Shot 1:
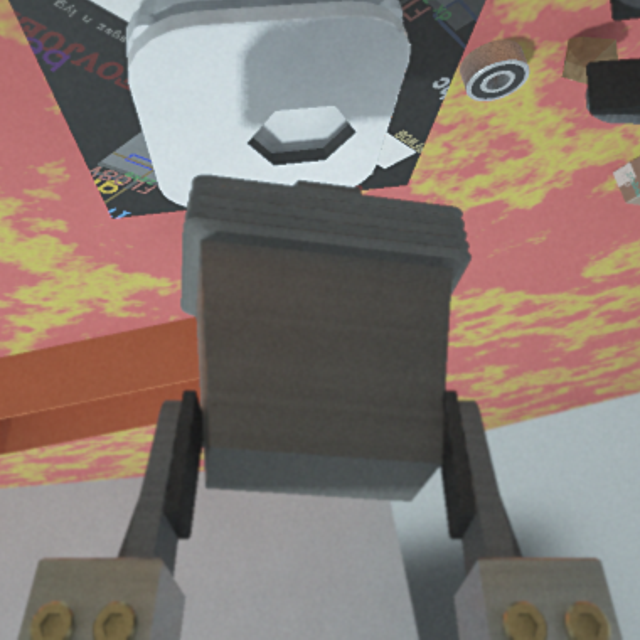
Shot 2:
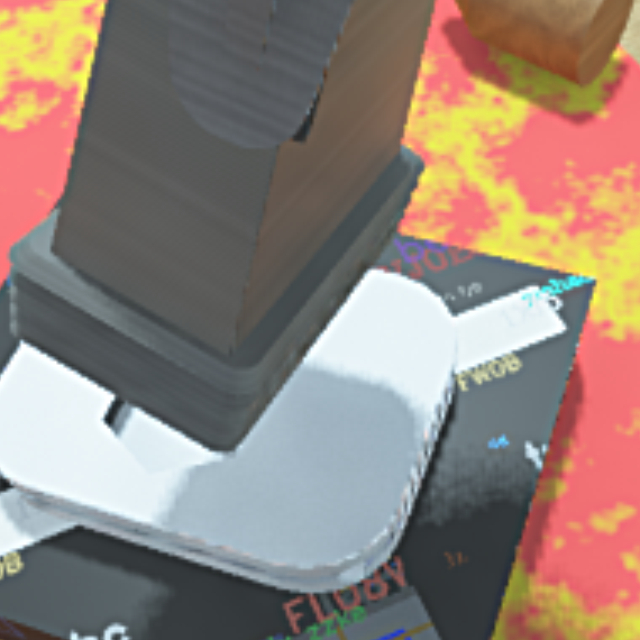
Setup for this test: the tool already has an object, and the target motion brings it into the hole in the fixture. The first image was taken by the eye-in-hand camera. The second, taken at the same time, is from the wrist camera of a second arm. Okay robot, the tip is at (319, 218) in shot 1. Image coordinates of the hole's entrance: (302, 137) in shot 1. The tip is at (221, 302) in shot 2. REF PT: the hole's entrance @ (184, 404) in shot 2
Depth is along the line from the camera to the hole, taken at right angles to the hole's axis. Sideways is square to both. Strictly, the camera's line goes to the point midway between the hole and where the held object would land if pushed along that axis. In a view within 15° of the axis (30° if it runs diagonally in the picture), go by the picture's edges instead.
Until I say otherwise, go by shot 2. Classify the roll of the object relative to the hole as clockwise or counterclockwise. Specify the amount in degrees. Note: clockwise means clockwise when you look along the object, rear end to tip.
clockwise, 7°
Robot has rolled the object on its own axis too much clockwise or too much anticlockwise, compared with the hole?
clockwise
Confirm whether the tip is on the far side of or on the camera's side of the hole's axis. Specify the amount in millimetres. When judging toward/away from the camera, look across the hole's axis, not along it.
camera's side, 6.8 mm
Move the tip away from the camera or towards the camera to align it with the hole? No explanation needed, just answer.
away
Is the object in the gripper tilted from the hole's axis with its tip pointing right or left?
left
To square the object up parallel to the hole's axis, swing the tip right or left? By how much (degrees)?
right, 20°
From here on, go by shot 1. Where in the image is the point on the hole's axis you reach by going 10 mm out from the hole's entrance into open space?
(308, 169)
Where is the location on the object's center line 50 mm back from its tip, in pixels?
(319, 420)
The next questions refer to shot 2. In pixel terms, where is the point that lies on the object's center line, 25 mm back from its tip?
(253, 168)
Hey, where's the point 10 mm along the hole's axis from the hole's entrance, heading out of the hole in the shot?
(171, 372)
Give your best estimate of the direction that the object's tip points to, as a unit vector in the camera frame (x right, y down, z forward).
[-0.30, 0.50, 0.81]
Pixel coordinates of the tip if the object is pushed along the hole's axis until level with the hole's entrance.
(253, 414)
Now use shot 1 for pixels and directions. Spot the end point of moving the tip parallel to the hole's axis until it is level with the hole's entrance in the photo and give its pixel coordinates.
(298, 109)
